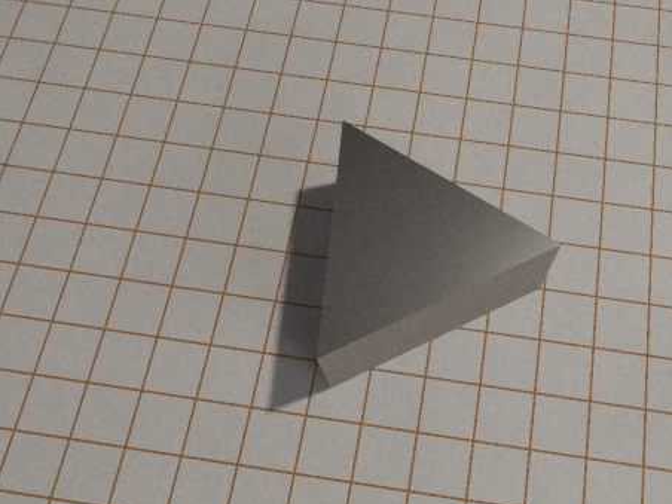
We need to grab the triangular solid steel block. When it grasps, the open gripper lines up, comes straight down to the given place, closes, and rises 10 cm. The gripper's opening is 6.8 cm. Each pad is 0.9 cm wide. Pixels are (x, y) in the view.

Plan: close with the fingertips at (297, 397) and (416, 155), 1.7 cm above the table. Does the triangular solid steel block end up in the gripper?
Yes
